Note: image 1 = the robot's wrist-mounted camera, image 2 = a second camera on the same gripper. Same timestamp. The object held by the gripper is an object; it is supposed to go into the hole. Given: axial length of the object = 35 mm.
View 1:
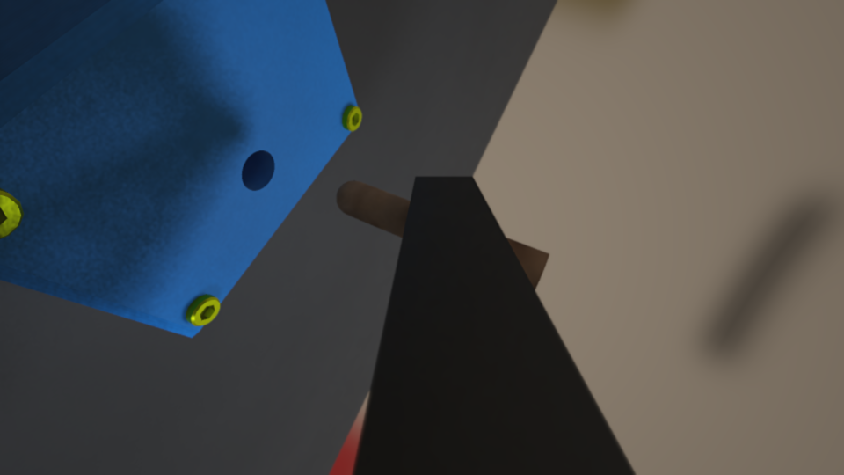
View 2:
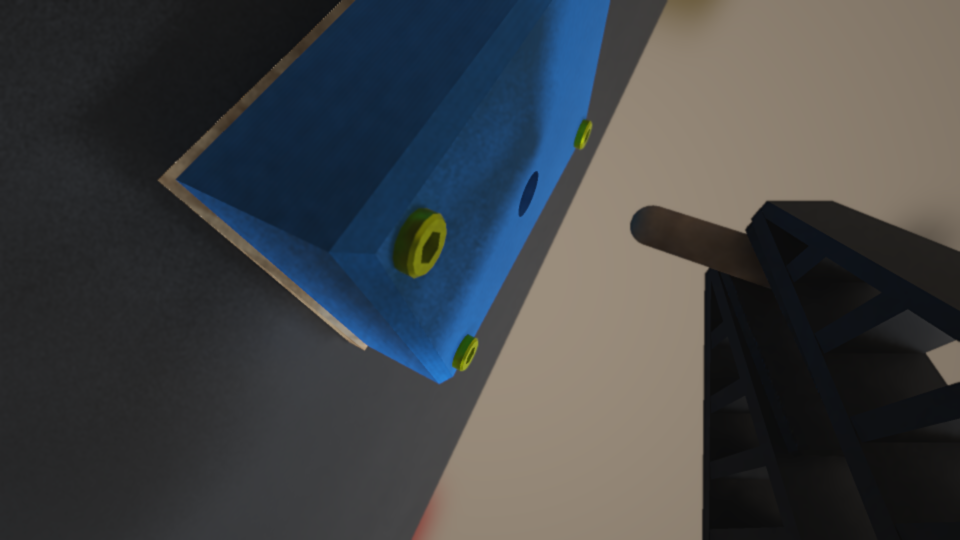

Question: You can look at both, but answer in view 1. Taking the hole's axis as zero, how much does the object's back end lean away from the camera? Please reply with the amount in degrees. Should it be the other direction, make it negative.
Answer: -1

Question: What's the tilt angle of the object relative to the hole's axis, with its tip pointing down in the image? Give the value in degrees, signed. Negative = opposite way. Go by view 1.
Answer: 1

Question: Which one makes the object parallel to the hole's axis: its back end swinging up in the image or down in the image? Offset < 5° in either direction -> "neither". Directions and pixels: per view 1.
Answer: neither

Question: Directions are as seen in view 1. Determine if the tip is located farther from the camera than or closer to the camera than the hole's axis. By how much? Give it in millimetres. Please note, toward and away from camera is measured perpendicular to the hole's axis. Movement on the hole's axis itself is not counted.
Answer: 1 mm farther

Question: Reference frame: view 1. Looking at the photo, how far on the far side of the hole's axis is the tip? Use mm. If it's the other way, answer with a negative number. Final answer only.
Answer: 1
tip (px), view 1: (339, 192)
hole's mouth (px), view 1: (259, 170)
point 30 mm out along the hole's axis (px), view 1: (406, 235)
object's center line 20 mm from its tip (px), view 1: (446, 235)
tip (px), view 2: (631, 219)
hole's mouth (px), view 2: (528, 194)
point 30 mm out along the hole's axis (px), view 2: (729, 267)
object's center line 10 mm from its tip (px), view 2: (701, 242)
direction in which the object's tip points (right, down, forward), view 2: [-0.89, -0.36, 0.28]
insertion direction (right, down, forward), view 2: [-0.88, -0.38, 0.27]
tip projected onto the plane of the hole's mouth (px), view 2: (534, 184)
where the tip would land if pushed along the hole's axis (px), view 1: (268, 162)
